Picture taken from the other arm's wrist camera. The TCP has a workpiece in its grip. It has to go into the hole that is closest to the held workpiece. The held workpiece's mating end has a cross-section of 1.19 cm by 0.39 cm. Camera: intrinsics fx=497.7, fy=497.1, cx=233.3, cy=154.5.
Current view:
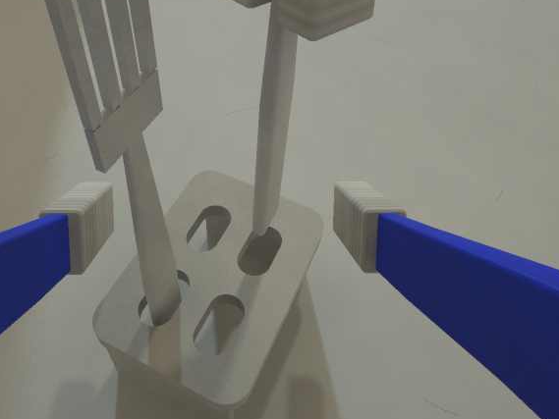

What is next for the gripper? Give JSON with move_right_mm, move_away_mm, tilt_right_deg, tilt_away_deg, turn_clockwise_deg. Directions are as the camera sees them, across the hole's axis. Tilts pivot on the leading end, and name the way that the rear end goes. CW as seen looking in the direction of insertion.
{"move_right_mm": -0.7, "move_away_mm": -0.3, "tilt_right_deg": 0, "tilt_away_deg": 0, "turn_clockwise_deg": 0}

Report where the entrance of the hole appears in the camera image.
(259, 249)

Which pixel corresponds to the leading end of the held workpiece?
(264, 225)

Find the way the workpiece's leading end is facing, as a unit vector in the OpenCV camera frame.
[-0.01, 0.67, 0.74]

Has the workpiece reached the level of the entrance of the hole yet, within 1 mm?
no

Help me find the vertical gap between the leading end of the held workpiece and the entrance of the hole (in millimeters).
12.6 mm

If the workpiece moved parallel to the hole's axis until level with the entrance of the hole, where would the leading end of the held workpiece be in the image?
(262, 249)

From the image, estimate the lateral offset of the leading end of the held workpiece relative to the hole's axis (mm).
0.7 mm
